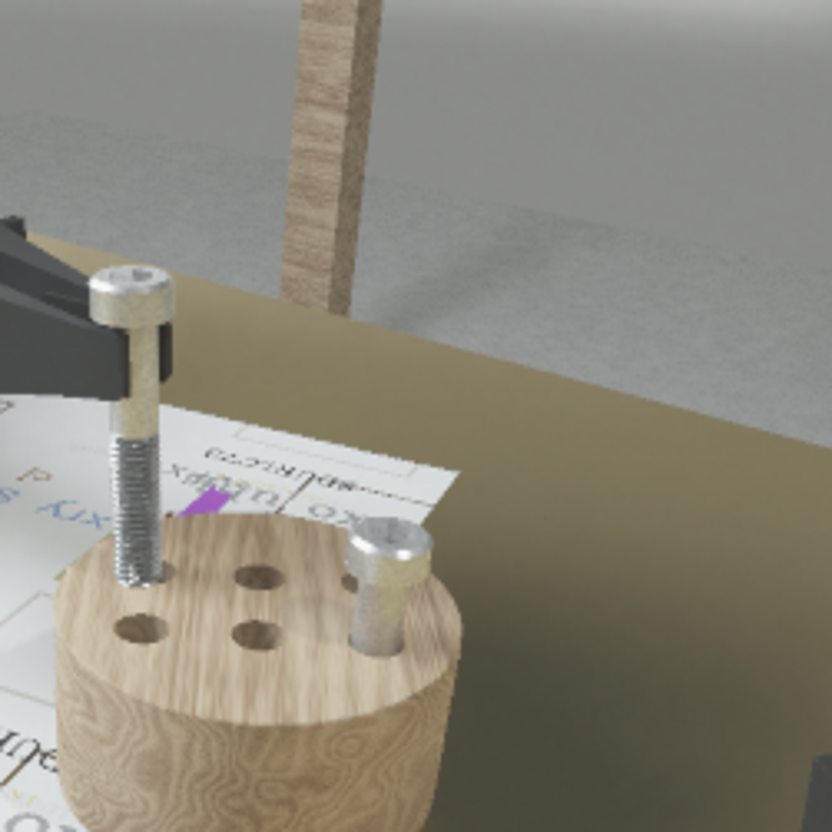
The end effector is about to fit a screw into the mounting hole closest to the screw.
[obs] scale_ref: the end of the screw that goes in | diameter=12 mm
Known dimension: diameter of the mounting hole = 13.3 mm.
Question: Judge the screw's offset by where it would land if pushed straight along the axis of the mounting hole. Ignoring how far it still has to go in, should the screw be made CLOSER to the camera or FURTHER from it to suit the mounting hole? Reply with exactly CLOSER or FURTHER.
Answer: FURTHER
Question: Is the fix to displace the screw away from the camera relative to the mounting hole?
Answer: Yes
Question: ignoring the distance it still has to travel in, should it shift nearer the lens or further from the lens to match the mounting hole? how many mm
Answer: further from the lens, 3.9 mm
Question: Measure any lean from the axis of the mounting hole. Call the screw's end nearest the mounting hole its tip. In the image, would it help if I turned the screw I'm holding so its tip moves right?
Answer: No
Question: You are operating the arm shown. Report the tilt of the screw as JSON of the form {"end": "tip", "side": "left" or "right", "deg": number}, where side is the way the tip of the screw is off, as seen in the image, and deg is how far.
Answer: {"end": "tip", "side": "right", "deg": 2}
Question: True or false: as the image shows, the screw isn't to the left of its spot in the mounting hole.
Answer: False
